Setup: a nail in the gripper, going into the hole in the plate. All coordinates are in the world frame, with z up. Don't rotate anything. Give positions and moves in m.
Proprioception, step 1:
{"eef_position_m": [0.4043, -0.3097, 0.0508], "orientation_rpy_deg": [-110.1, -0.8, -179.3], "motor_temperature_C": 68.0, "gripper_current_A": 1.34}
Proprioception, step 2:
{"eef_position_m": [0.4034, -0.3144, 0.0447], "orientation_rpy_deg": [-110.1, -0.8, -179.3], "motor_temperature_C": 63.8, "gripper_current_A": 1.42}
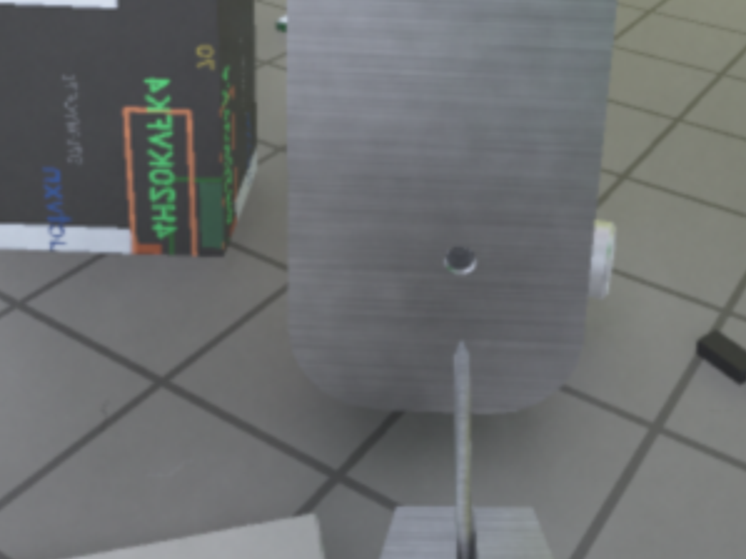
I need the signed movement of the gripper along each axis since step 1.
[-0.0009, -0.0047, -0.0061]

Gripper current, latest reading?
1.42 A

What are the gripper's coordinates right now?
[0.4034, -0.3144, 0.0447]
